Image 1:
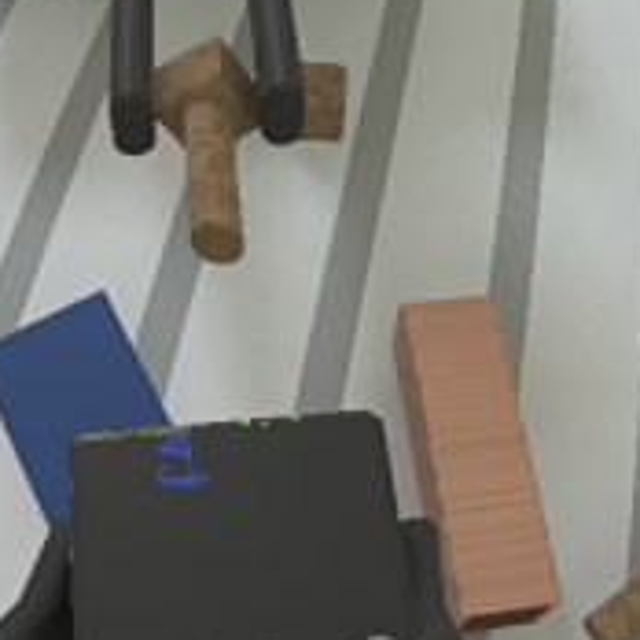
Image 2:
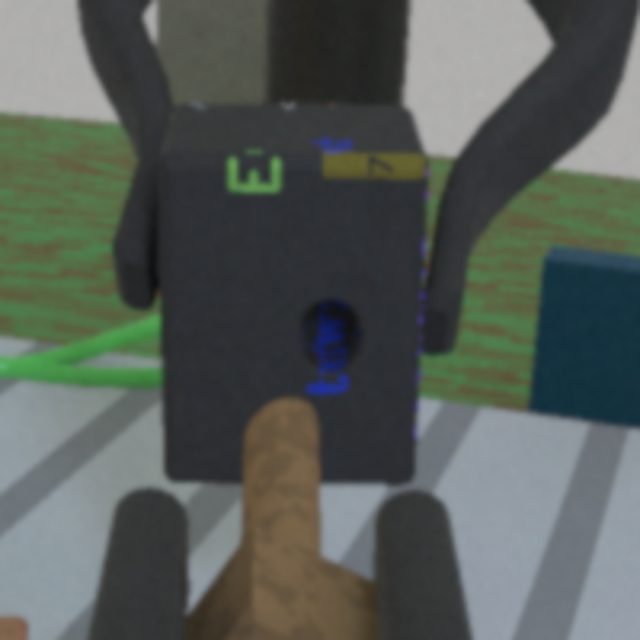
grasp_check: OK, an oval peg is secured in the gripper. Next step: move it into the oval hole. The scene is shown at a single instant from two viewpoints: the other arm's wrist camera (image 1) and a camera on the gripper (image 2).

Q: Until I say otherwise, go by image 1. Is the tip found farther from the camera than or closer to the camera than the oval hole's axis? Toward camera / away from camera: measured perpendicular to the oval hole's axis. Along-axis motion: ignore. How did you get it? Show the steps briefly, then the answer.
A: Image 1: tip at (217, 245), oval hole at (190, 505)
Image 2: tip at (280, 432), oval hole at (330, 337)
Let g be the gap along the axis, d the offset away from image 1's camera, and s the offset to the right in image 1
s ≈ 6.5 mm
In image 1 it looks 37.9 mm out along the axis: 0.92 g - 0.39 d + 0.01 s = 37.9
In image 2 it looks 10.2 mm out along the axis: 0.37 g + 0.93 d - 0.07 s = 10.2
Solving: g = 39.3 mm, d = -4.2 mm
Answer: closer

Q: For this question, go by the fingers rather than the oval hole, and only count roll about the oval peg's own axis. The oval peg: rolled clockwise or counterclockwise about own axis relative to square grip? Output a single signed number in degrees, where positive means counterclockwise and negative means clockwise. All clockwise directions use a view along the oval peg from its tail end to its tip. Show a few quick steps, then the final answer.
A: Across its tip, its midline runs from (197, 255) to (238, 234)
Square in the fingers, that would run from (193, 247) to (242, 243)
So it's rolled about 31° clockwise
Answer: -31

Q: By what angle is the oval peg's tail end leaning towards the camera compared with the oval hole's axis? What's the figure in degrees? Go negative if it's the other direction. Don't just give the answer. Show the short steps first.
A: Tip at (217, 245)
30 mm back along its center line: (207, 120)
If it were straight, that would be at (208, 103)
The difference has a component of 15.7 px farther from the camera
At about 4.17 px/mm, that's 15.7 / 4.17 = 3.8 mm
Its tail end leans asin(3.8 / 30) = 7° that way, so its tip points closer to the camera
Answer: -7

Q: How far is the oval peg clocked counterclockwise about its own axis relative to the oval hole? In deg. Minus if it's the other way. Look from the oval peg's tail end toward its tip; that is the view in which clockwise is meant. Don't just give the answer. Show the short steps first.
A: Across its tip, its midline runs from (197, 255) to (238, 234)
Matched to the oval hole, that would run from (193, 247) to (242, 243)
So it's rolled about 31° clockwise
Answer: -31
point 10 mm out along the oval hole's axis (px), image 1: (185, 438)
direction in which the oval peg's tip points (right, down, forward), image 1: [0.16, 0.85, -0.50]
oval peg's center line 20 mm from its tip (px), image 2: (280, 539)
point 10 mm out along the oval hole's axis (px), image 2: (332, 366)
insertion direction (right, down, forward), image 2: [-0.01, -0.38, 0.92]
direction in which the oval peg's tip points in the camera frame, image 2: [-0.02, -0.50, 0.87]
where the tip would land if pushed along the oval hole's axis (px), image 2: (282, 307)
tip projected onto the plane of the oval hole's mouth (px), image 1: (238, 488)

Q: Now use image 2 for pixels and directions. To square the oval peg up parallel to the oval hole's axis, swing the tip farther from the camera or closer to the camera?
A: farther

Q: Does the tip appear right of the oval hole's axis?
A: no

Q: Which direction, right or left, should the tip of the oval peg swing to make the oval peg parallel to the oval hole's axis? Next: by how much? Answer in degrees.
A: 0°
